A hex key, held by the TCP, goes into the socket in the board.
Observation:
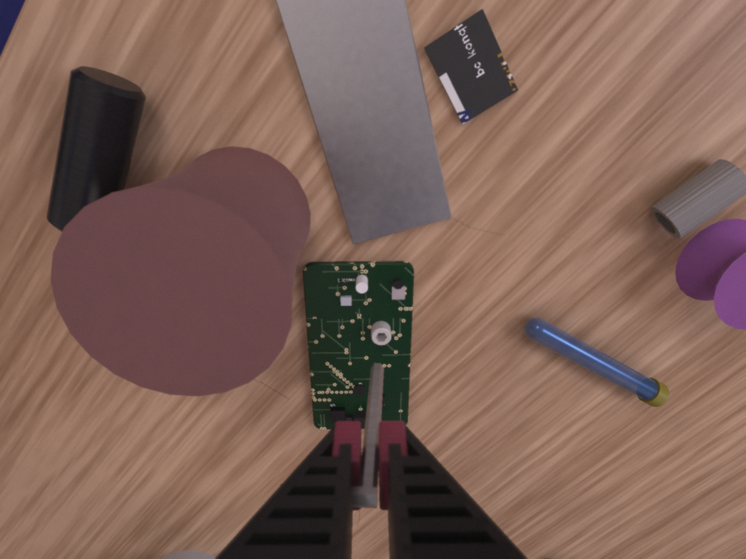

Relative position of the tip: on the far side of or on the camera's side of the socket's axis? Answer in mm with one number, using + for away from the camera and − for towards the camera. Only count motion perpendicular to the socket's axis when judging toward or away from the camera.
-11.7

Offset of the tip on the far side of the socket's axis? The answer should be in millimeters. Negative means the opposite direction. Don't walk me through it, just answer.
-11.7

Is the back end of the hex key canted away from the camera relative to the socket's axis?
No

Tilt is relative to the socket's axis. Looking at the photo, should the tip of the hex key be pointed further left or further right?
It should be pointed further left.

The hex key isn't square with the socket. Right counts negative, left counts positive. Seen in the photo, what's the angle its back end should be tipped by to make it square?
-3.6°

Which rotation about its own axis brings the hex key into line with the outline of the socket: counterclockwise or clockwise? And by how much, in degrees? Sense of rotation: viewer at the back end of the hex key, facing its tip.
0.0°

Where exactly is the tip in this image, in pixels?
(377, 367)

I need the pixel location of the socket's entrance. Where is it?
(381, 337)

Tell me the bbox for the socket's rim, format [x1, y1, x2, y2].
[375, 332, 386, 341]

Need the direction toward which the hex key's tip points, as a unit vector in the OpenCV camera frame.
[0.05, -0.33, 0.94]

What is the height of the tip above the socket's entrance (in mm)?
39.2

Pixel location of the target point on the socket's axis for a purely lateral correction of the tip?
(385, 391)

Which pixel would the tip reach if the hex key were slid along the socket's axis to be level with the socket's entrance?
(375, 315)
